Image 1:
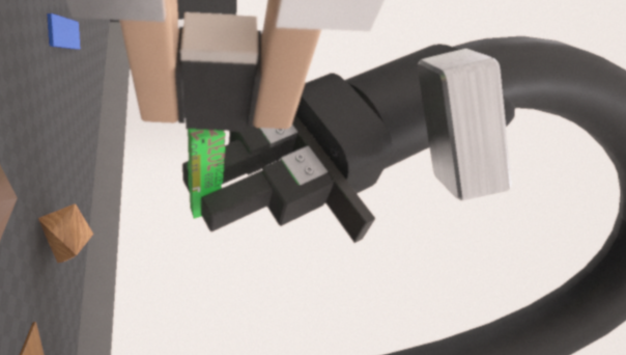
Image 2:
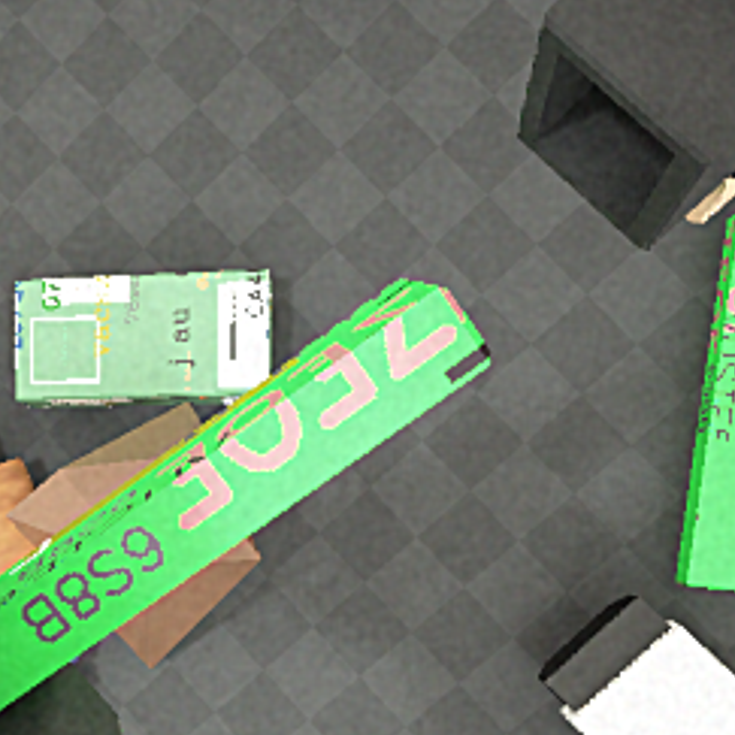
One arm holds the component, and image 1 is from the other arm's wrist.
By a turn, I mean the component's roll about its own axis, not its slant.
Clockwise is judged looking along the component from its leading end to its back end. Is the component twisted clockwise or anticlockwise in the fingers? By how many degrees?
Clockwise, 9 degrees
